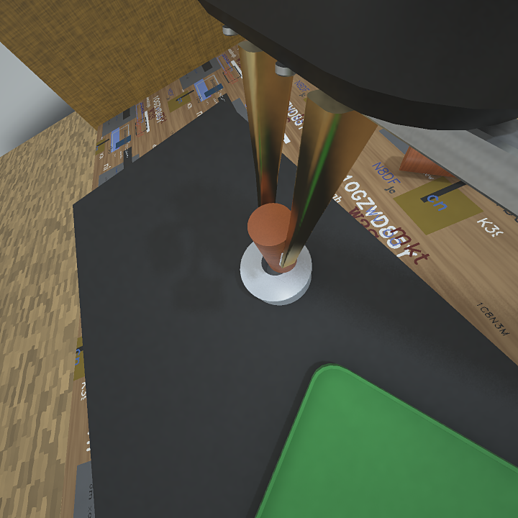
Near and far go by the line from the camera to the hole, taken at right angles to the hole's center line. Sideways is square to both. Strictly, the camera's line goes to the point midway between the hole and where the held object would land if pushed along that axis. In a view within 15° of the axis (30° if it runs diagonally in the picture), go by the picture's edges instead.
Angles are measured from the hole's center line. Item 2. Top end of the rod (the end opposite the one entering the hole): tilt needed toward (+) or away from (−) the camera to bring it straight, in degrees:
-4°
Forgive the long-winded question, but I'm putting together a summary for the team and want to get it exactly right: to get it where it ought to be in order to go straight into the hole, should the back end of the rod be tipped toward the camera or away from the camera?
Away
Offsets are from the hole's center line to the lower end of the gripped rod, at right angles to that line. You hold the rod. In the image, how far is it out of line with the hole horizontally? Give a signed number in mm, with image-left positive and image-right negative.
-7.4 mm
